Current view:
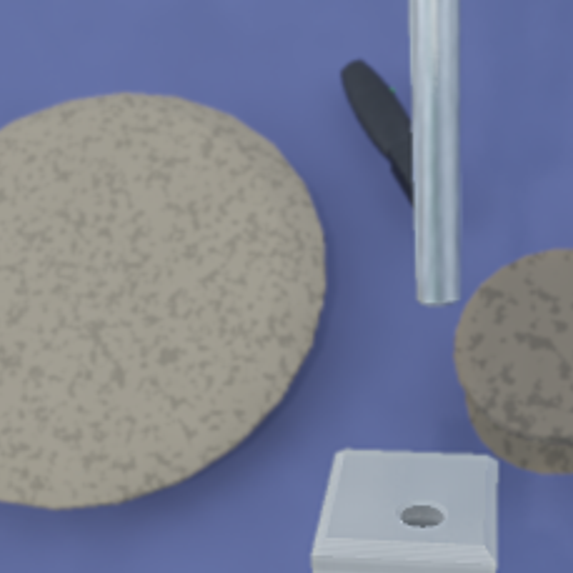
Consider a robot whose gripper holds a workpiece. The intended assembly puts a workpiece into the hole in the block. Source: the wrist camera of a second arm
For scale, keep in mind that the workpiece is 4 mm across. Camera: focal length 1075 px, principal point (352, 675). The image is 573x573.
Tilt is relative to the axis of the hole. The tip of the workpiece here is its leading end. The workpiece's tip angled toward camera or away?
toward
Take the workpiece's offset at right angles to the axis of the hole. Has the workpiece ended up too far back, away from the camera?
No
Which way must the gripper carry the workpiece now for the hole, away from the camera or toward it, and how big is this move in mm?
Away from the camera, 1.3 mm.
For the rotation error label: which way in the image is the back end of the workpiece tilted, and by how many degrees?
Left, 3°
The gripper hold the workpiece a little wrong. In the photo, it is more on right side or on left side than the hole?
Right side
